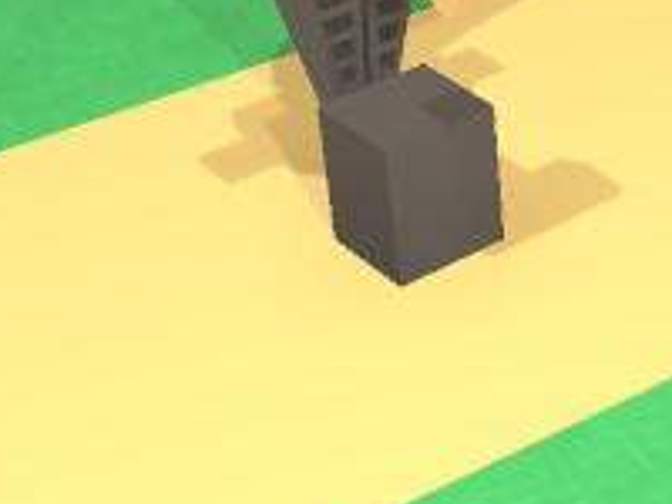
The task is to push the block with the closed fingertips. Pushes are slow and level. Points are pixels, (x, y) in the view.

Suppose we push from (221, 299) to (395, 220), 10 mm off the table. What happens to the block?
It slides along with almost no turn.

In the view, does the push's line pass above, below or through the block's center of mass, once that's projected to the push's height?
Through it

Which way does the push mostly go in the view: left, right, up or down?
right
